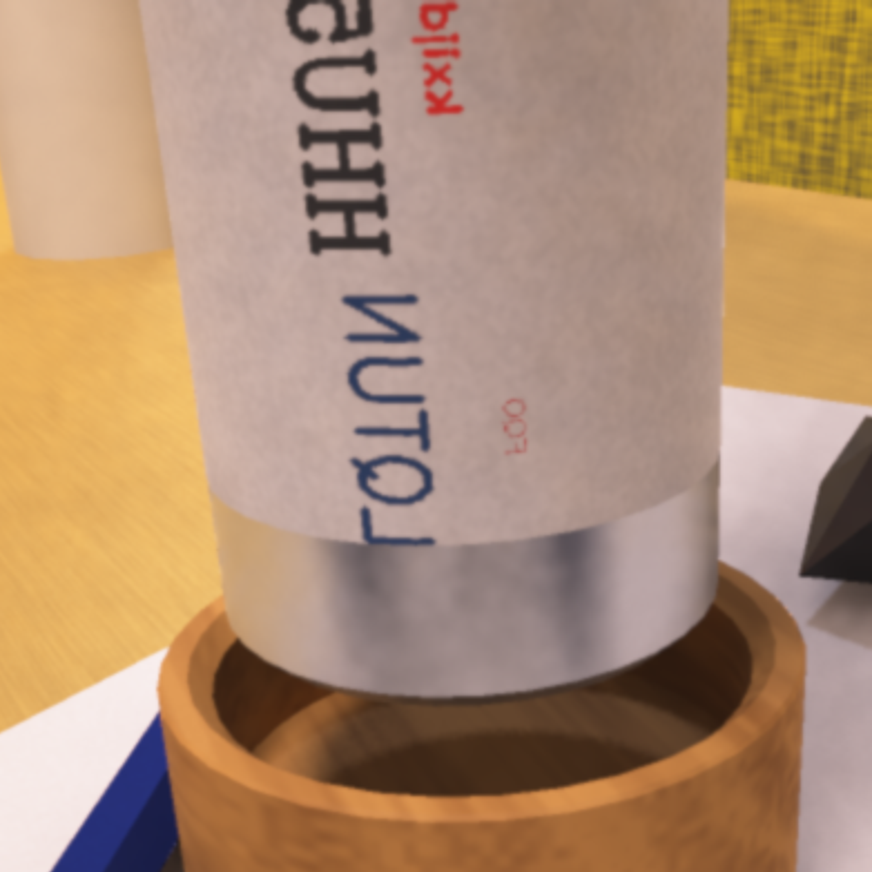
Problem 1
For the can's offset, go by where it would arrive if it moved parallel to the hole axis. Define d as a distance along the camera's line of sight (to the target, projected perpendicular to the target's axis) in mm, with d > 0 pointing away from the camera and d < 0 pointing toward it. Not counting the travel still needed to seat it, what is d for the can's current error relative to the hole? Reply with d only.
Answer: -2
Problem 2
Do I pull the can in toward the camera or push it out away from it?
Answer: Push it out away from the camera, 2 mm.
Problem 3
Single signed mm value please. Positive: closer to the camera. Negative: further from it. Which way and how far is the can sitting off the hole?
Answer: 2
